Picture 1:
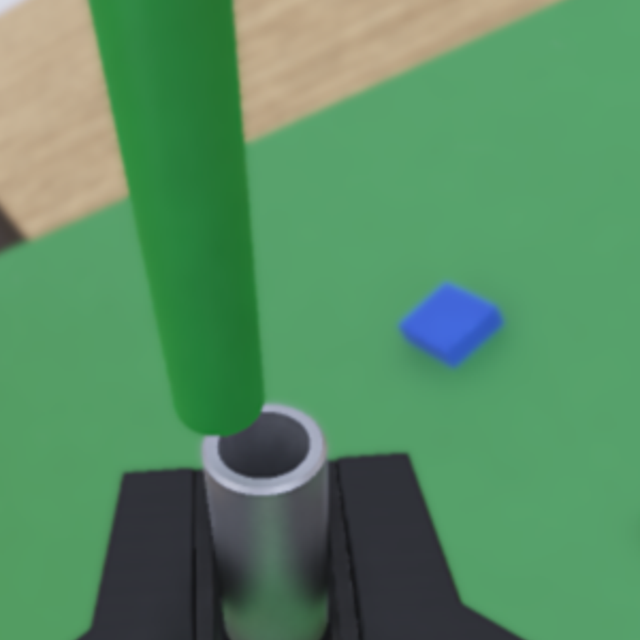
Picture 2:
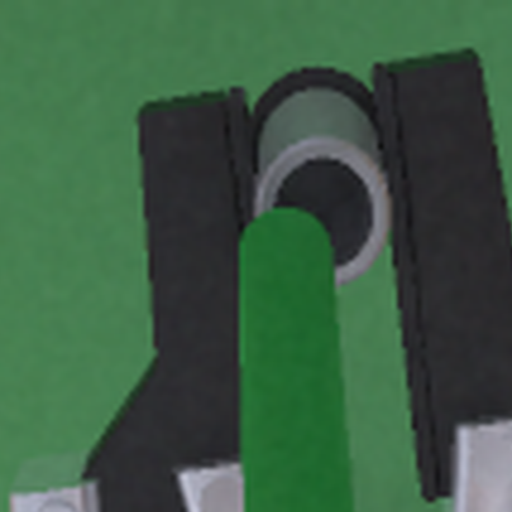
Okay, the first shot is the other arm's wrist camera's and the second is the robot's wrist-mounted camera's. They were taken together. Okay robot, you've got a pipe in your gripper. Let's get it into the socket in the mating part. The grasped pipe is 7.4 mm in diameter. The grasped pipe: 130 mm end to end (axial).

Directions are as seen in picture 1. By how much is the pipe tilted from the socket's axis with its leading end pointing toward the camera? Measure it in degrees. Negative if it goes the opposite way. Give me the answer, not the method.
-11
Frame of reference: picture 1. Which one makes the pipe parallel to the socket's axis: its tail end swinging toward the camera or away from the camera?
Away
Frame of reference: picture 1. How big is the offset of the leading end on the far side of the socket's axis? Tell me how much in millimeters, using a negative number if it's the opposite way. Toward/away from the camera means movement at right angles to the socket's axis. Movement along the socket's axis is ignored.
-1.2
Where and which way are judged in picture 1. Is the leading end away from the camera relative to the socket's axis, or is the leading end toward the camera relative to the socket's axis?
Toward
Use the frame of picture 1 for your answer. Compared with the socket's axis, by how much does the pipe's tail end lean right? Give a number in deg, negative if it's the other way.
-1
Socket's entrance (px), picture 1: (263, 444)
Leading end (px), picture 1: (219, 398)
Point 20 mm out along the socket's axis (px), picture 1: (250, 245)
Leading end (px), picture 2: (285, 257)
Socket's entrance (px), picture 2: (323, 214)
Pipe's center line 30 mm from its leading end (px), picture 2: (295, 434)
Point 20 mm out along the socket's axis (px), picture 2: (327, 267)
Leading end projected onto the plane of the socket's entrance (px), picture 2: (285, 239)
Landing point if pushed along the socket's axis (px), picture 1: (225, 458)
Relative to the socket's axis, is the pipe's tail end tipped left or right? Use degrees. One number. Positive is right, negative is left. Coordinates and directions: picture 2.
1
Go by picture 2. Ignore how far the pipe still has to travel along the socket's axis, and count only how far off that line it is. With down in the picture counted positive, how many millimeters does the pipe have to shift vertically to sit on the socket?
-1.8 mm
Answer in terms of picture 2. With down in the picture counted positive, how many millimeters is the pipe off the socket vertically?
1.8 mm
